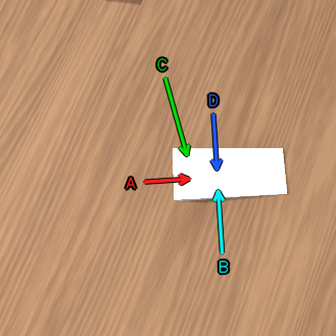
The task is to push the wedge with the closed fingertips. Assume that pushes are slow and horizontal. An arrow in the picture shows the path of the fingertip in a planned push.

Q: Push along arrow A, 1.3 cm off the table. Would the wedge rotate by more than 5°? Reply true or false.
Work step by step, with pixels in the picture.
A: The push goes from (145, 181) to (188, 179).
In the picture, it goes mostly right.
The center of mass is at (217, 174).
The push's line passes through the center of mass.
Pushing right, through the center of mass, slides it with almost no turn.
Answer: false
